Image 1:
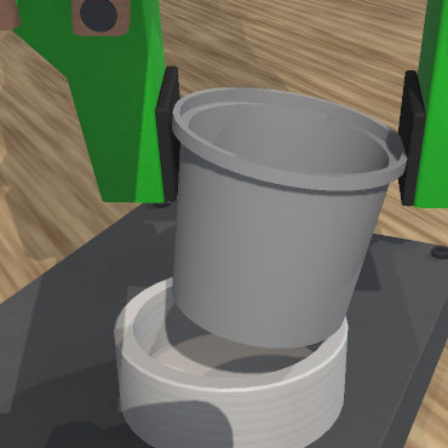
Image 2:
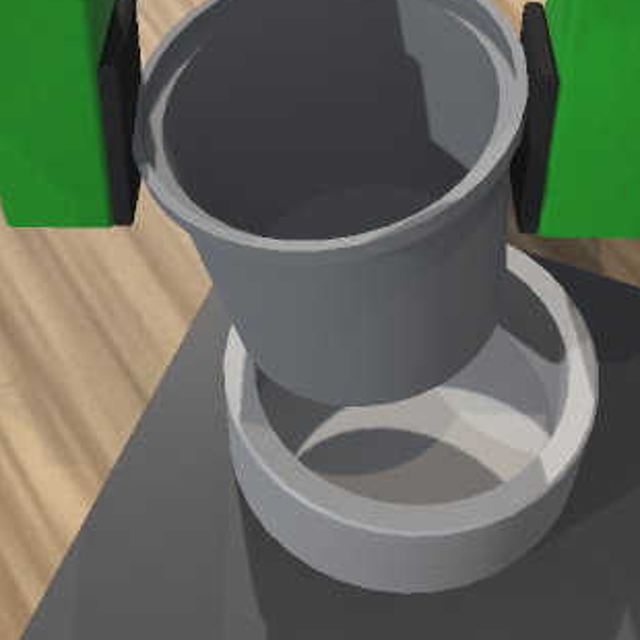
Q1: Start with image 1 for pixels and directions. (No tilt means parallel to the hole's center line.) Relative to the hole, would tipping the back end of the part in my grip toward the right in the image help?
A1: No
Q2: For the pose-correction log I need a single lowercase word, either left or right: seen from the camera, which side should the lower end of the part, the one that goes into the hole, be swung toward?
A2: right
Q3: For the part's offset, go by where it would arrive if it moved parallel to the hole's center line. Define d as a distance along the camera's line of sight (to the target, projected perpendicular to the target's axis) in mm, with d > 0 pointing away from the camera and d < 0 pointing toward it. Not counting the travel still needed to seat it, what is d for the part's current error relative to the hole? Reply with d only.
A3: -4.7
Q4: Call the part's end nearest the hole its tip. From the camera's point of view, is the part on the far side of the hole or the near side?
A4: The near side
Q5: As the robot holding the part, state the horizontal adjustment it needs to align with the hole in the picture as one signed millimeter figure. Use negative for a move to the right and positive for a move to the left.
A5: +4.7 mm
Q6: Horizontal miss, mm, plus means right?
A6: 4.7 mm
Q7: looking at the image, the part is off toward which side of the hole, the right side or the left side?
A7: the right side
